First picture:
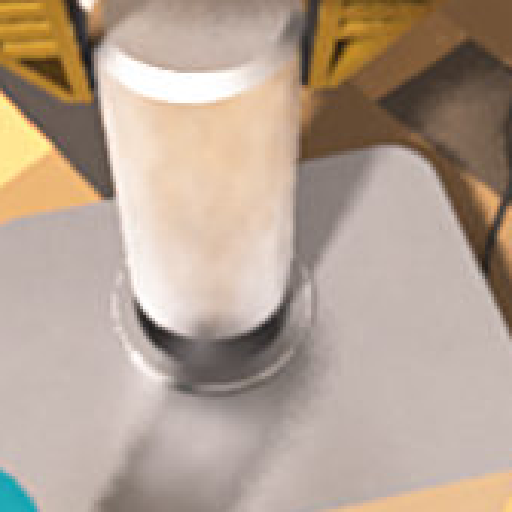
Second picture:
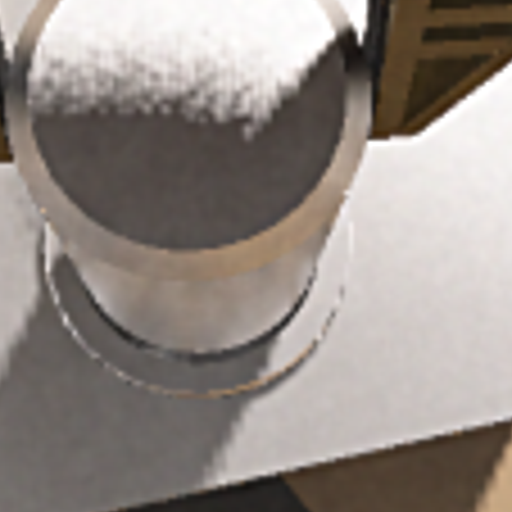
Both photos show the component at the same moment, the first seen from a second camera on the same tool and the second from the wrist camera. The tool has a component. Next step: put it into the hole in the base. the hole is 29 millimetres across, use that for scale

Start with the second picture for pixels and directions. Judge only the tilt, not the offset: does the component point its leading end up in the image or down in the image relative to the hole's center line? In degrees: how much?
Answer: 0°
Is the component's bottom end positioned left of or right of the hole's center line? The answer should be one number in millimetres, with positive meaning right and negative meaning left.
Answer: 0.0
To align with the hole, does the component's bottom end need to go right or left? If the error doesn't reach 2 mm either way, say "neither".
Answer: neither
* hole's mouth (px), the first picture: (212, 296)
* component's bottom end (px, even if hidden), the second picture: (197, 231)
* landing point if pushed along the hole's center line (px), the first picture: (212, 296)
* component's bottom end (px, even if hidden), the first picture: (210, 274)
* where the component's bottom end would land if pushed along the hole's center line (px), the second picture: (197, 242)
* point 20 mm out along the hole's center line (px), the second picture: (195, 213)
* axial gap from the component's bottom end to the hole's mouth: 7.9 mm
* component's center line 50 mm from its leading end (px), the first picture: (200, 91)
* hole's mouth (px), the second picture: (197, 242)
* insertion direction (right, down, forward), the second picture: [0.02, 0.17, 0.99]
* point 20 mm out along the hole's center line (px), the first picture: (208, 238)
